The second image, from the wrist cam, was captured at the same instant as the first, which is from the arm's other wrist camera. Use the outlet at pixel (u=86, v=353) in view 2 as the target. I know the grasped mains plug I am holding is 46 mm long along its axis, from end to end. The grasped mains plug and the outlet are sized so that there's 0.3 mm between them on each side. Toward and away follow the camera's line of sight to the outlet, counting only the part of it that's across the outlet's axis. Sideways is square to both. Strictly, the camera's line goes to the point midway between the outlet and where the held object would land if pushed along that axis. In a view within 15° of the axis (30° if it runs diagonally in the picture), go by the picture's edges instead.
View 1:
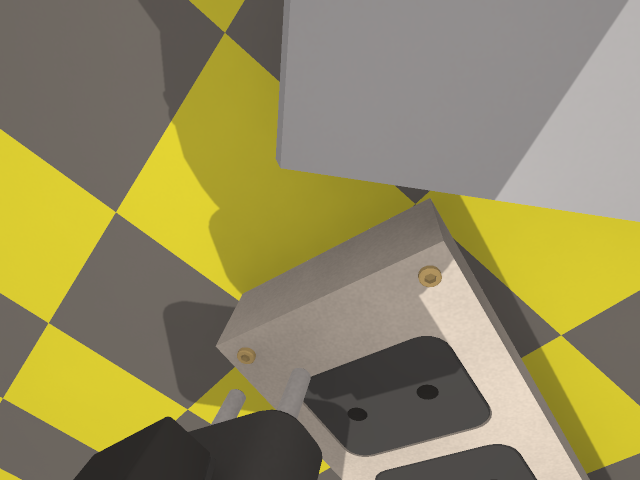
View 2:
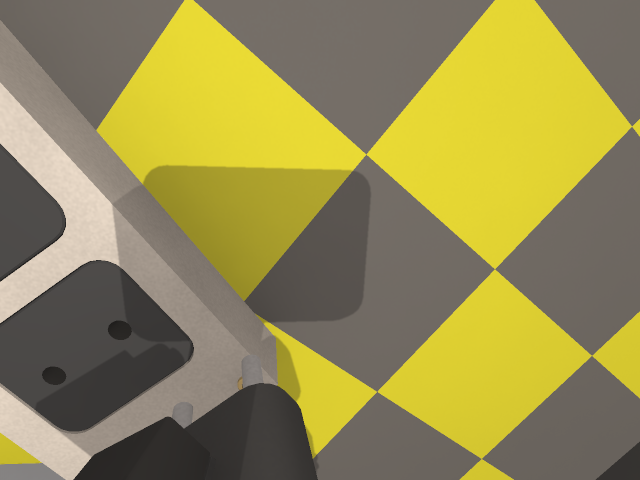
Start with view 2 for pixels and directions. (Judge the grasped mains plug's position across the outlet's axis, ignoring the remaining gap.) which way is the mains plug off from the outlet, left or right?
right

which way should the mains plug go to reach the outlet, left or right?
left

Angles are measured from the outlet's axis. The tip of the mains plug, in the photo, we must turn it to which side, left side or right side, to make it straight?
right
